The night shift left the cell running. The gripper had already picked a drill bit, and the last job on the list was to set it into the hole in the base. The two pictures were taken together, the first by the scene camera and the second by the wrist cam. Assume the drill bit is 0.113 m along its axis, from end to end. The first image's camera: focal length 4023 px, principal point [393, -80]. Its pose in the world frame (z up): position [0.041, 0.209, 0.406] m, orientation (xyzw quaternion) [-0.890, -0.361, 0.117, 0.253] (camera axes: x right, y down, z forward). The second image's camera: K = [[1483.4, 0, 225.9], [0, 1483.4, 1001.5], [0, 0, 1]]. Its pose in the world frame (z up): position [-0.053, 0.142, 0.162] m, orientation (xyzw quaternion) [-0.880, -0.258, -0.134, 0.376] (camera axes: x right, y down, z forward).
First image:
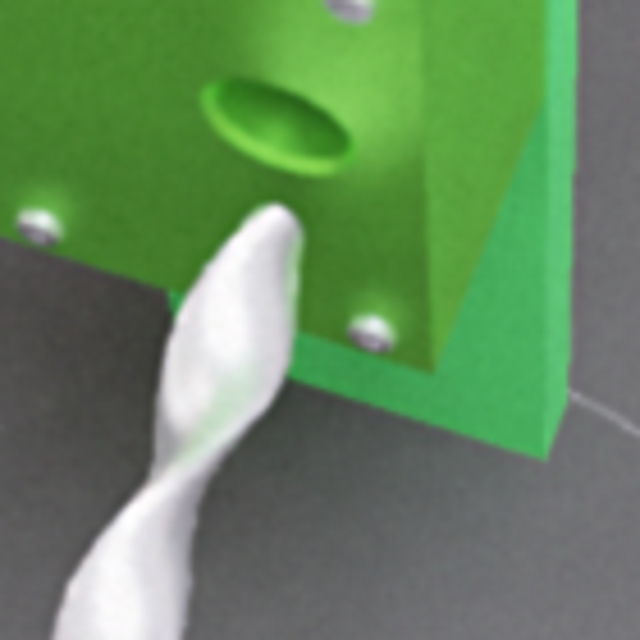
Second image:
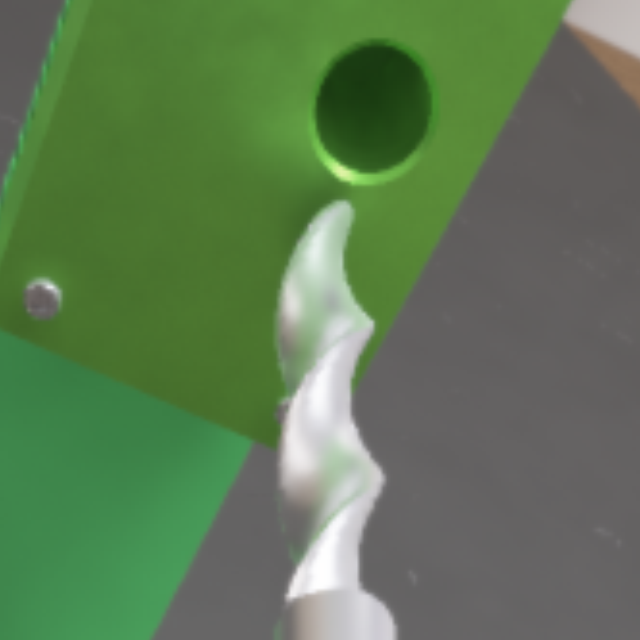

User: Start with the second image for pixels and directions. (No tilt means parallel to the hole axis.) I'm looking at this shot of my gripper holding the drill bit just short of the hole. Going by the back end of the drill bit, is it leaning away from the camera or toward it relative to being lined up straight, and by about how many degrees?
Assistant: Away from the camera, 4°

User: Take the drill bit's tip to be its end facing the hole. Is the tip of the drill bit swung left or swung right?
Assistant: It's swung right.

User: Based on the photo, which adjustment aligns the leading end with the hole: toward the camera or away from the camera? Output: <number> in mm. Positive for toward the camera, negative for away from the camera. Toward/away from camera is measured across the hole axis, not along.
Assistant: 10

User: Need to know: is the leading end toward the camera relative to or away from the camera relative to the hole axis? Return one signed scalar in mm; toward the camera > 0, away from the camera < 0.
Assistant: -10
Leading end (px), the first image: [278, 229]
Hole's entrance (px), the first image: [279, 126]
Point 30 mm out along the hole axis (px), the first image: [141, 440]
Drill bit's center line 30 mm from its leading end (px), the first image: [149, 553]
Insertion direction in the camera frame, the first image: [0.35, -0.80, 0.50]
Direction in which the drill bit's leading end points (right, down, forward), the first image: [0.34, -0.85, 0.41]
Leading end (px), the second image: [321, 241]
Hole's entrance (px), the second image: [373, 113]
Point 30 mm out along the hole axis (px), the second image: [401, 237]
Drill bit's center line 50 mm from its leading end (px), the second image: [331, 534]
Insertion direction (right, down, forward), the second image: [-0.02, -0.76, 0.65]
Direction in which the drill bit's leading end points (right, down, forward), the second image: [0.02, -0.82, 0.58]
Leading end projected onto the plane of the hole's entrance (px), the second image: [319, 230]
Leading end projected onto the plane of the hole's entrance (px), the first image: [290, 200]

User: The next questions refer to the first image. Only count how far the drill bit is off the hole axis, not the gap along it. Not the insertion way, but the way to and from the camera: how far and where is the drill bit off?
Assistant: 12 mm too far from the camera
